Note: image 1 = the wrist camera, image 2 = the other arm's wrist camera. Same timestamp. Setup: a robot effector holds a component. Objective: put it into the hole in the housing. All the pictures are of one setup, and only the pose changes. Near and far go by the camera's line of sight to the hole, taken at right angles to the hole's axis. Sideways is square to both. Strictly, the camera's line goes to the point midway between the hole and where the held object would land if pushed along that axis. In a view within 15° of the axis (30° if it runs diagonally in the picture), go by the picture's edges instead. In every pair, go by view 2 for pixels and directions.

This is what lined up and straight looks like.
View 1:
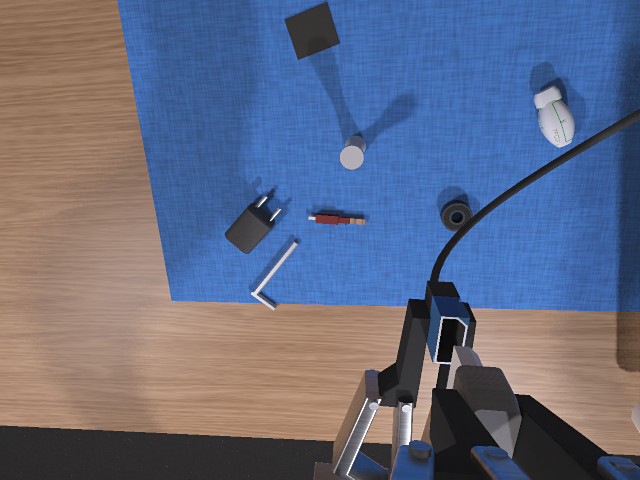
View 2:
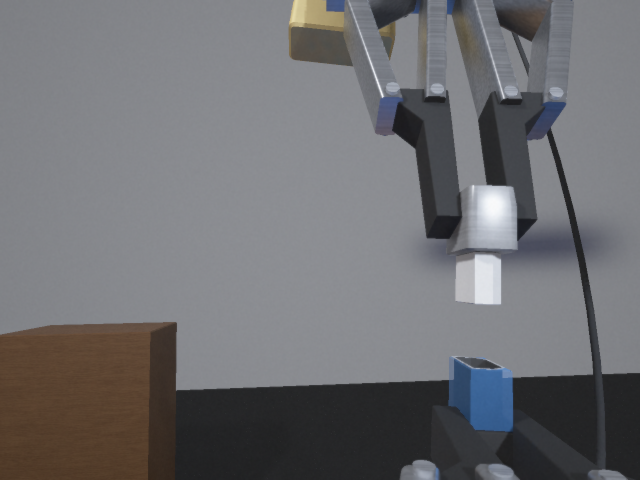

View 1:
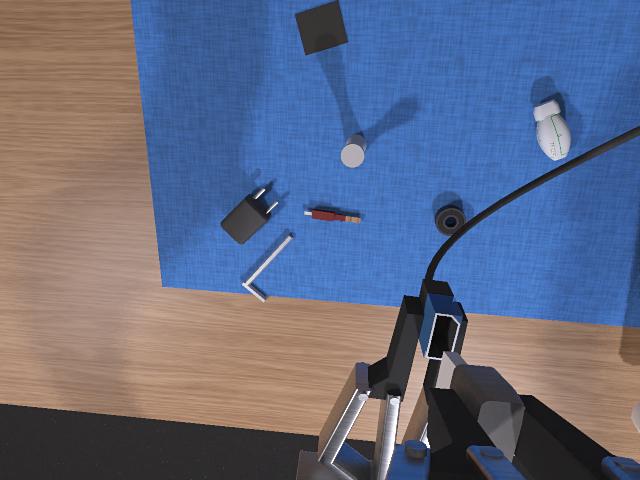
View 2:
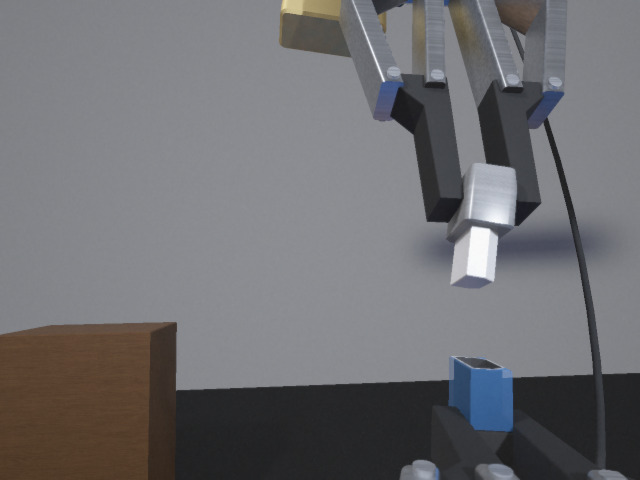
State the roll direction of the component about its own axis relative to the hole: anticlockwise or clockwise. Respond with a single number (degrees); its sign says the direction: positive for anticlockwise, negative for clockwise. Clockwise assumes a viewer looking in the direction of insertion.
-2
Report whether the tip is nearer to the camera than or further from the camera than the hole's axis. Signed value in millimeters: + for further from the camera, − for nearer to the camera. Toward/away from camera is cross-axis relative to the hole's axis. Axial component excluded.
-2
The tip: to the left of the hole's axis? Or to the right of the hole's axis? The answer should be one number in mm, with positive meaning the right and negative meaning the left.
-2
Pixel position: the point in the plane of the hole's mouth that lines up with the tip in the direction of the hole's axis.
(471, 363)
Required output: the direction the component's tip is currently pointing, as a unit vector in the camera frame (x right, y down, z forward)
[-0.19, 0.95, -0.25]

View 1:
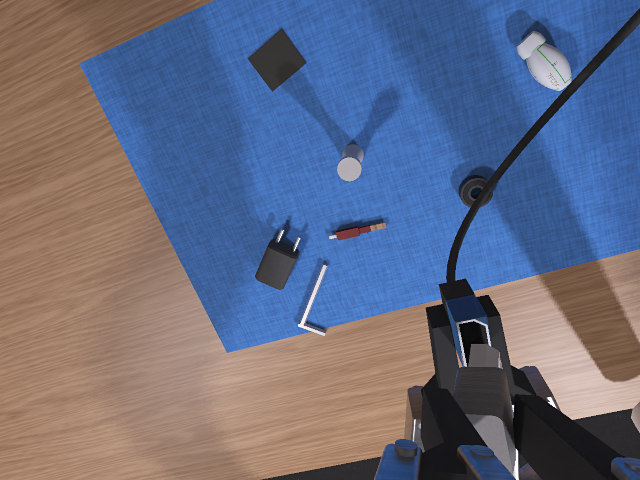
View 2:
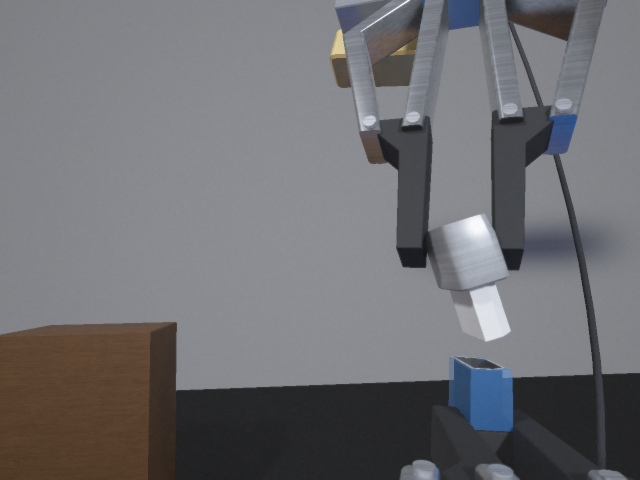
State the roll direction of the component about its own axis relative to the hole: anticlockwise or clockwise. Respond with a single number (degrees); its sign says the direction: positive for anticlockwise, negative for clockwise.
1
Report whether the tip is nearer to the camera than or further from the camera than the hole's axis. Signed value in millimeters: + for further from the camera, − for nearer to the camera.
-2
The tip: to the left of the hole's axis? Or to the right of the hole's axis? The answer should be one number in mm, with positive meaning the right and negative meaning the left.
3
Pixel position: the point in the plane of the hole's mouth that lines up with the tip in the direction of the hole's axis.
(487, 364)
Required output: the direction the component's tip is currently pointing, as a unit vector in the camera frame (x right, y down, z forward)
[0.29, 0.95, -0.07]
